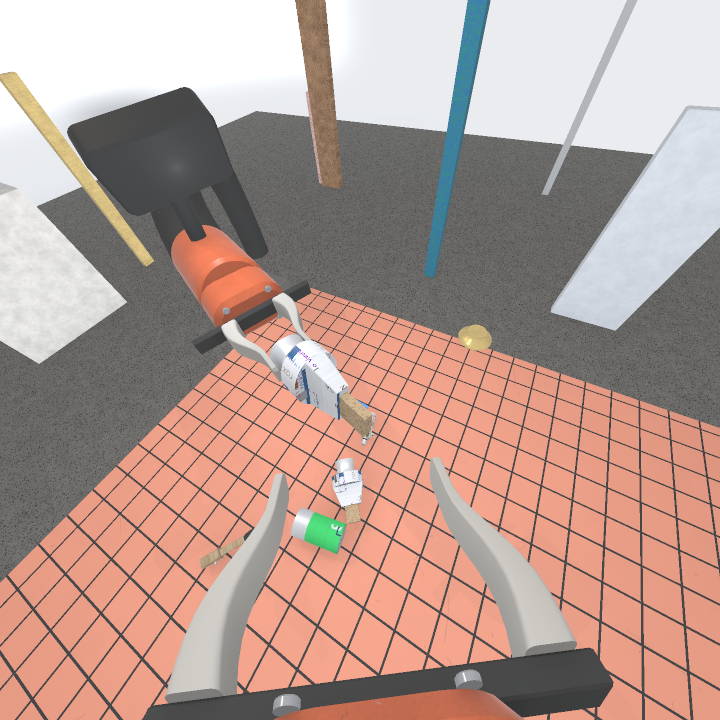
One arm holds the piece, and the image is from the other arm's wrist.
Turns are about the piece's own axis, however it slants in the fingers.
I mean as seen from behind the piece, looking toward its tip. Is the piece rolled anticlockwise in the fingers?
Yes
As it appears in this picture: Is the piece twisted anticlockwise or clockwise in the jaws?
Clockwise
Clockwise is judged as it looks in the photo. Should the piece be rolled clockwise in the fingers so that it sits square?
No
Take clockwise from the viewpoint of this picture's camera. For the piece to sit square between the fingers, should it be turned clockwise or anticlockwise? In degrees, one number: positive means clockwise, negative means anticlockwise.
-11
